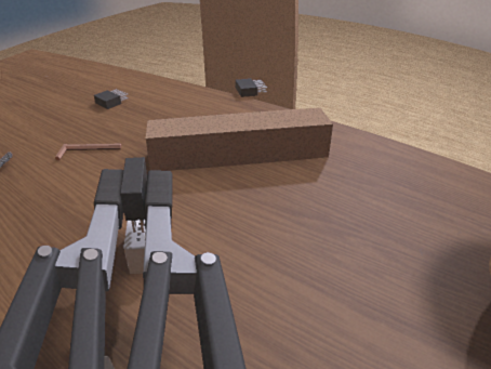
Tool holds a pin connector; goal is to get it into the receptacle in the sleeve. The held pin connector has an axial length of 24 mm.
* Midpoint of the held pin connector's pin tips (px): (140, 216)
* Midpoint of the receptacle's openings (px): (143, 225)
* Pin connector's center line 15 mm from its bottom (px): (135, 190)
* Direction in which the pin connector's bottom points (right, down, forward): [0.09, 0.82, 0.57]
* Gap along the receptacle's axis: 8.1 mm
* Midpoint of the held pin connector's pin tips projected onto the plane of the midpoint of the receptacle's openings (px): (142, 230)
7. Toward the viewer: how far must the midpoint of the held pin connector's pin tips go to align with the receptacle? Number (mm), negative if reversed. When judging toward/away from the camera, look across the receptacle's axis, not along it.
-2.9
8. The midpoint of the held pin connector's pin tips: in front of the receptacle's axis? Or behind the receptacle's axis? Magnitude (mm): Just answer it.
2.9 mm in front
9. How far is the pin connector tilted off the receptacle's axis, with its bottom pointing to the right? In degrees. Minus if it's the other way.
0
